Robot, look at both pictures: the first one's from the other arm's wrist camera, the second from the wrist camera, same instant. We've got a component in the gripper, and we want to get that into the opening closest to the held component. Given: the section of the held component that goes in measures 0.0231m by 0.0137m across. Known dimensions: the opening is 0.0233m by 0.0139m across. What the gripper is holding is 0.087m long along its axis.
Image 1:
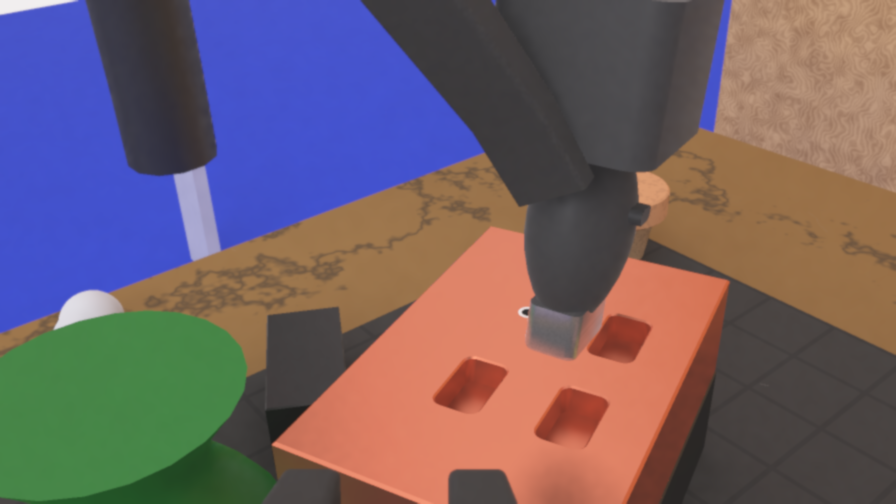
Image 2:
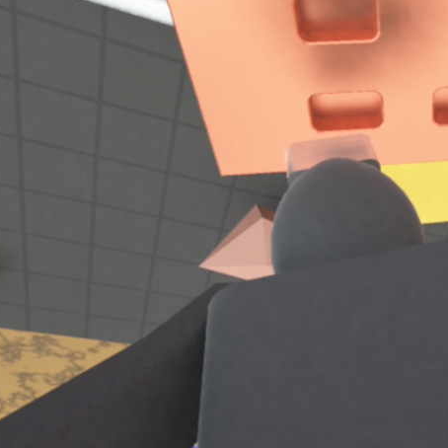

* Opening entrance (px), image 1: (572, 416)
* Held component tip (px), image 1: (563, 337)
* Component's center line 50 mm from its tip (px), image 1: (592, 147)
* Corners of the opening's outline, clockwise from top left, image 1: (564, 384), (611, 398), (581, 451), (532, 434)
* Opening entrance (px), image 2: (346, 112)
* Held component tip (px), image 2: (330, 157)
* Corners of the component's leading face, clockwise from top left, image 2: (285, 144), (368, 131), (371, 169), (293, 182)
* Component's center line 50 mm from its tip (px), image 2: (363, 308)
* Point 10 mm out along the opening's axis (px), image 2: (346, 128)
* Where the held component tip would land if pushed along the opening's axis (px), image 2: (333, 106)
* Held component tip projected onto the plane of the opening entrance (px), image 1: (559, 422)
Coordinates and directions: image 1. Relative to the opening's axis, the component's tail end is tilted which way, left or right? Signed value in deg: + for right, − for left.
5
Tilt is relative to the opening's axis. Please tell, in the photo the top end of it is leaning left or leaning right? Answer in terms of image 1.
right
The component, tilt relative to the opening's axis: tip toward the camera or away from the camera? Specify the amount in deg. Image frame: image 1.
Toward, 8°
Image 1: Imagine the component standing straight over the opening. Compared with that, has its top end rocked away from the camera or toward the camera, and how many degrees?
Away from the camera, 8 degrees.
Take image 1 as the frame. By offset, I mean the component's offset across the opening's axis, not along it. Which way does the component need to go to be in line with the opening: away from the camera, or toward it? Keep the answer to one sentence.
It needs to go away from the camera.
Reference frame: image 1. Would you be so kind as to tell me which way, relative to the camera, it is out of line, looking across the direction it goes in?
Toward the camera
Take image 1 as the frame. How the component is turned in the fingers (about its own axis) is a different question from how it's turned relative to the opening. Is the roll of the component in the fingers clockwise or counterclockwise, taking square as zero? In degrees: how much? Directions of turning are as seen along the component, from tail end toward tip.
Clockwise, 1°
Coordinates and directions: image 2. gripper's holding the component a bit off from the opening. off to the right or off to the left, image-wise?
to the left
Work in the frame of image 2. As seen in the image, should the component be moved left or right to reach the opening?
Right
